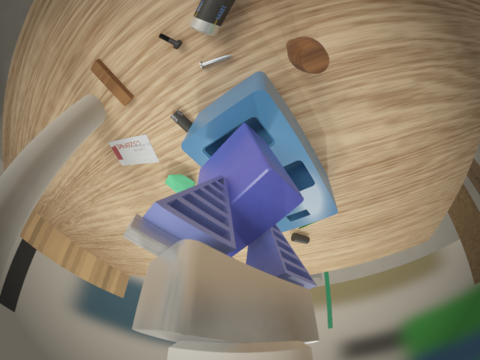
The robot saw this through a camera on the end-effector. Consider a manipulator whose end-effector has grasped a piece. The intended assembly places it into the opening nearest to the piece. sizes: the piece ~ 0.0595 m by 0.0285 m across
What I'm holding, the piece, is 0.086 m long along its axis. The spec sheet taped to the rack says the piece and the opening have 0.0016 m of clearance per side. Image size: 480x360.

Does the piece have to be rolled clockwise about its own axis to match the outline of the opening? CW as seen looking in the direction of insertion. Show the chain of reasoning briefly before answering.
Across its leading end, its midline runs from [211, 178] to [255, 133]
Matched to the opening, that would run from [208, 175] to [258, 136]
So it's rolled about 9° counterclockwise
Answer: yes
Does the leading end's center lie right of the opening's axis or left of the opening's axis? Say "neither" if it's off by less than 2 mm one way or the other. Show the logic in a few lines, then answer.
Leading end at [232, 156], opening at [237, 146]
Gap along the axis ≈ 16.0 mm
Pushed straight in, it lands at [234, 146]
Its miss has a component of 3.2 px left
Scale that way ≈ 1.05 px/mm
Offset = 3.2 / 1.05 = 3.0 mm
Answer: left
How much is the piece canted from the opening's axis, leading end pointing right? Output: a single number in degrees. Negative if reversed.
-8
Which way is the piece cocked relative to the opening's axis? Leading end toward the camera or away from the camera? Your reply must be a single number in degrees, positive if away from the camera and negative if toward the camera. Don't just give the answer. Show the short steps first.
If it were straight, the piece would be seen about 39° from end-on
It's seen about 23° from end-on
Its rear end leans 39 - 23 = 16° toward the camera, so its leading end points away from the camera
Answer: 16
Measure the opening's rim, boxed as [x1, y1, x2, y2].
[202, 117, 274, 169]
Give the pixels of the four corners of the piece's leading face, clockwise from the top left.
[244, 123], [265, 143], [222, 186], [200, 169]
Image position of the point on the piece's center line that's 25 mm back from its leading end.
[234, 169]
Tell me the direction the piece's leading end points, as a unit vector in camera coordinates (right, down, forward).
[-0.11, -0.50, 0.86]
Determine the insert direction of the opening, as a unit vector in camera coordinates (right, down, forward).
[0.08, -0.71, 0.70]
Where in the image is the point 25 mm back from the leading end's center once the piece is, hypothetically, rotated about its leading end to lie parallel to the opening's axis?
[228, 176]
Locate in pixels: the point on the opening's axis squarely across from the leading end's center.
[235, 156]
